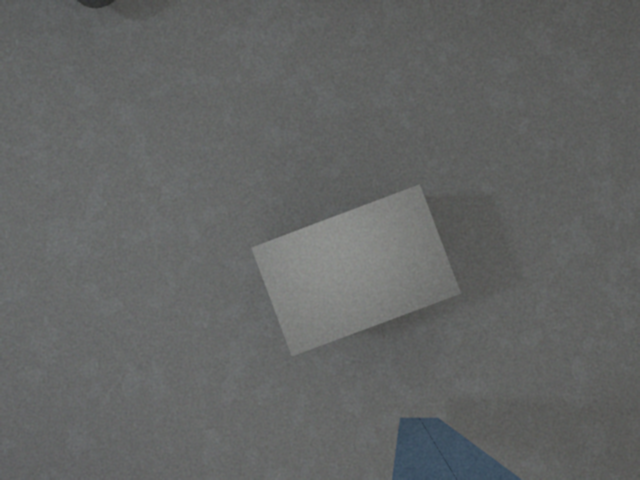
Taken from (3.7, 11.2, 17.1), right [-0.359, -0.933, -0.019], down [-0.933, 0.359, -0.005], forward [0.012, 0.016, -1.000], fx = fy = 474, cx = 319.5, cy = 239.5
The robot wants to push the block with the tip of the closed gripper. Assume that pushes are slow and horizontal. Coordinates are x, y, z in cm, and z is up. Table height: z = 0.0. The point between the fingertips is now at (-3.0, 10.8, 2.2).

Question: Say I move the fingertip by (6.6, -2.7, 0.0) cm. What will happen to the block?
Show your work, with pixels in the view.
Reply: The push goes from (417, 436) to (422, 209).
In the view, it goes mostly up.
The center of mass is at (352, 267).
The push's line passes right of the center of mass.
Pushing up, right of the center of mass, turns it counterclockwise.
Answer: It slides, and turns counterclockwise by about 50° (seen from above).

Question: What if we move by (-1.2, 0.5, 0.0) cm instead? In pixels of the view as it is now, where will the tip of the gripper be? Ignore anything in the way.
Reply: (415, 479)

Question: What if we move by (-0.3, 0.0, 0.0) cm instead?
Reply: (421, 445)
